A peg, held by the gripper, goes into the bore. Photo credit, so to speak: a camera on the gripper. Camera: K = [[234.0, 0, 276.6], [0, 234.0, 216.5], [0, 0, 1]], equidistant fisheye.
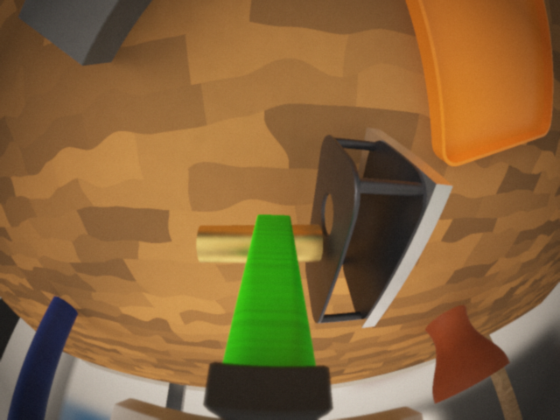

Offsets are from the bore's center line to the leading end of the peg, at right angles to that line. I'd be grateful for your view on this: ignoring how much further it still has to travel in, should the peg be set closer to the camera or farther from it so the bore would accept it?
closer
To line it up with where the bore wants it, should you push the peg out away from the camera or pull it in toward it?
Pull in
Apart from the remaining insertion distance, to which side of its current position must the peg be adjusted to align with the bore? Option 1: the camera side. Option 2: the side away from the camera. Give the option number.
1
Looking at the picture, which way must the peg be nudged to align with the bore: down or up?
Up
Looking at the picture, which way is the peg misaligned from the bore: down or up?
Down
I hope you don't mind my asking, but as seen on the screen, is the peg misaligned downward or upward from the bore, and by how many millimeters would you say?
Downward, 13.3 mm
